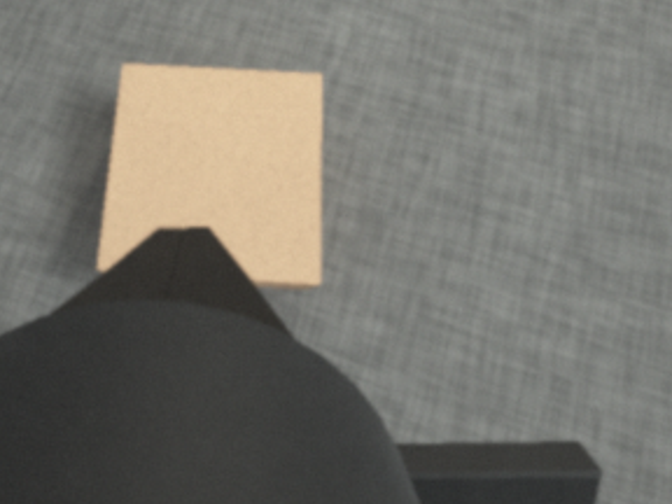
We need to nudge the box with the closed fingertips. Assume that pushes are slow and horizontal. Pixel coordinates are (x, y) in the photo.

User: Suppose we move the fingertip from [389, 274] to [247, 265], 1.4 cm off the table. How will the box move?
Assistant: It slides, and turns clockwise by about 25° (seen from above).
